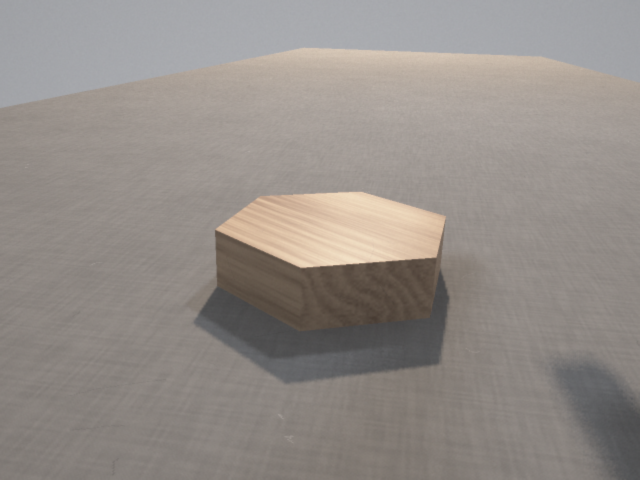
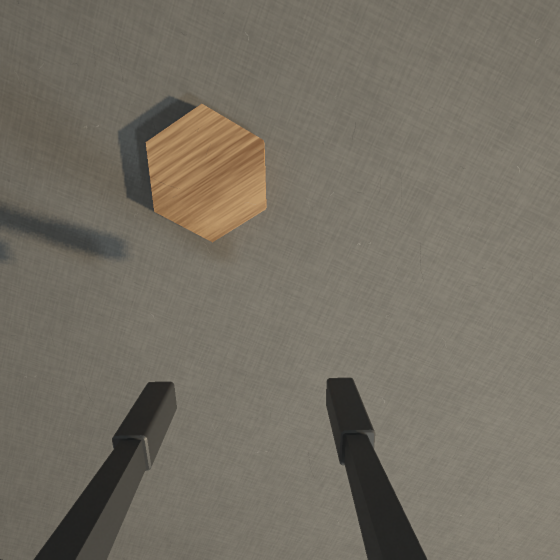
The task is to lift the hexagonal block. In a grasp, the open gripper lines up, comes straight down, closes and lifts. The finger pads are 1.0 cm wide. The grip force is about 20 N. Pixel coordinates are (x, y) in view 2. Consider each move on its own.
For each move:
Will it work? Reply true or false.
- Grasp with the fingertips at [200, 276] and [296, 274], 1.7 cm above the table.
false
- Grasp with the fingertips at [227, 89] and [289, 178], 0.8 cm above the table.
false
